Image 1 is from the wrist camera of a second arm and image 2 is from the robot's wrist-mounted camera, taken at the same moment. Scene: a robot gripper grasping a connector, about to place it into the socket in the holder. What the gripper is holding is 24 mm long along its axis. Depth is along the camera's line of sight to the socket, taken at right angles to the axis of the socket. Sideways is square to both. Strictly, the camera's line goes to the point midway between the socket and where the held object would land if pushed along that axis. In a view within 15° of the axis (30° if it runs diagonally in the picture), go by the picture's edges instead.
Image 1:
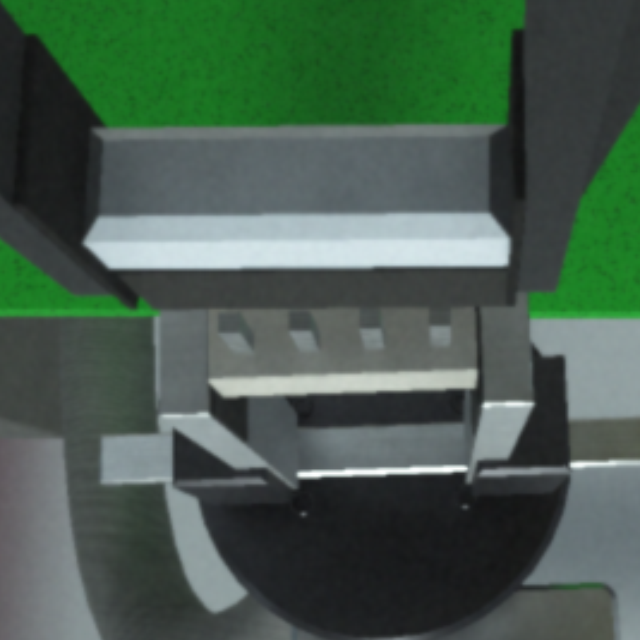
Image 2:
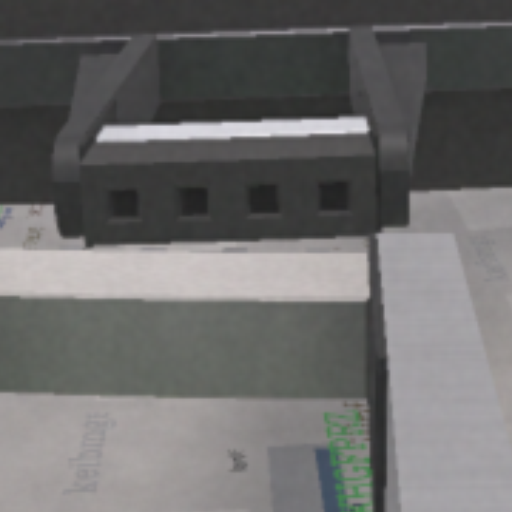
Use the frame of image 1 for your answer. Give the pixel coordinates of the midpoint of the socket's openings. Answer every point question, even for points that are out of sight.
x=330, y=260
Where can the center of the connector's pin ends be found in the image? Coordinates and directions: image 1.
x=334, y=319
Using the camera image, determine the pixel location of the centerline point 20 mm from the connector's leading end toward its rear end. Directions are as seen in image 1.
x=346, y=352
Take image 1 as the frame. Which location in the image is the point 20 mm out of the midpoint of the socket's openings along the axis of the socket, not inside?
x=350, y=309
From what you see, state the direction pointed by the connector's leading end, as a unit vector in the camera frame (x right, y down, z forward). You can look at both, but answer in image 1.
[0.02, -0.21, -0.98]
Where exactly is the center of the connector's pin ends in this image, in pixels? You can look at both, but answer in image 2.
x=194, y=259
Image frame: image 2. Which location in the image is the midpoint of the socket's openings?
x=228, y=201
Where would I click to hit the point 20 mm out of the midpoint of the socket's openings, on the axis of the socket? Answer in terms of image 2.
x=219, y=250
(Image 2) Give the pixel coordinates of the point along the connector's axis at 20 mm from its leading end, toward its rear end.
x=171, y=329
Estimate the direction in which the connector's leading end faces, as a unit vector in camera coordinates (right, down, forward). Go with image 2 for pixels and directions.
[0.00, -0.14, 0.99]
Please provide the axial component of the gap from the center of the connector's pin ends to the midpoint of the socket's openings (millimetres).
24 mm
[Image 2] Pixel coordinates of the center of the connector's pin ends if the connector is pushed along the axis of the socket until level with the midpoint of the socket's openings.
x=208, y=200
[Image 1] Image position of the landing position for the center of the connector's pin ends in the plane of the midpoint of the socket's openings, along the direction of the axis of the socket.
x=307, y=262
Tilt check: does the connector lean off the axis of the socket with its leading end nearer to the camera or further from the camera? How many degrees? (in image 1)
Nearer, 1.5°
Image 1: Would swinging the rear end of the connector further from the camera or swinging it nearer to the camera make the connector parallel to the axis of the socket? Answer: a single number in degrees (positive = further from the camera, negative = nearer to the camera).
-1.5
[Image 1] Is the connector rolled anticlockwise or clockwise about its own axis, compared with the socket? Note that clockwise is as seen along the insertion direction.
Clockwise
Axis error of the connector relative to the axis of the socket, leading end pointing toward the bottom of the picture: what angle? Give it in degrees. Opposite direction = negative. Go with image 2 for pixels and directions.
-0.9
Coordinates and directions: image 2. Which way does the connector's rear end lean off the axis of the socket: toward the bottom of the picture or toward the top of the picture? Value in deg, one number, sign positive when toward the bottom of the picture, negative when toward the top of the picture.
0.9
